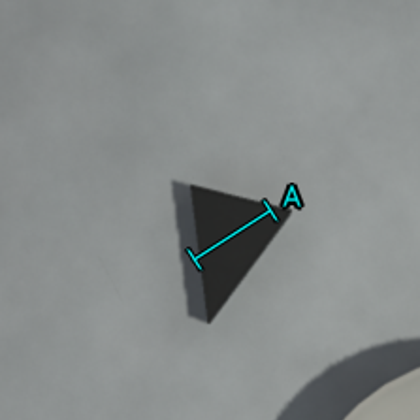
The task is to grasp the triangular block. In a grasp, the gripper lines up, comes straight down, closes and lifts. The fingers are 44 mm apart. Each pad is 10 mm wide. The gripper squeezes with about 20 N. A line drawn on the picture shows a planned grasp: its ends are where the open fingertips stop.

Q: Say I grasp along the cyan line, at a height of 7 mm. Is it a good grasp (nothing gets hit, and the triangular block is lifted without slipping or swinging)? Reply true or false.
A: false
